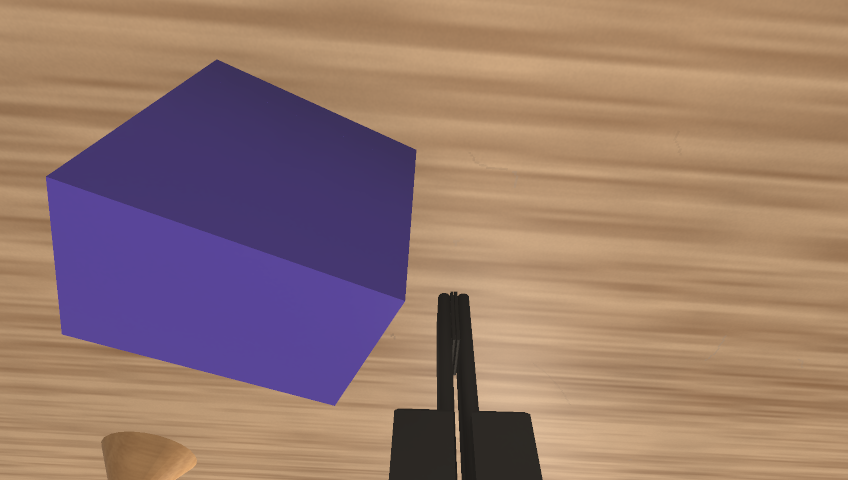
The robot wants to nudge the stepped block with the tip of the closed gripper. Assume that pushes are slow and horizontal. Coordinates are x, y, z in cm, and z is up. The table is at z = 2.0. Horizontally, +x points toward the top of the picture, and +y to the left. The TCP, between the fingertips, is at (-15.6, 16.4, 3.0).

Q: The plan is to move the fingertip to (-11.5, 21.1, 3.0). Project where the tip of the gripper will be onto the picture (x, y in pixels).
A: (293, 207)

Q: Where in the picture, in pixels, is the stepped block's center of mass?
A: (271, 236)

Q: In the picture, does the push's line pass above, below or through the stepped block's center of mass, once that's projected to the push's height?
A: Through it

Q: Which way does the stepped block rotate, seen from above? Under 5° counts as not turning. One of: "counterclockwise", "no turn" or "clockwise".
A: no turn
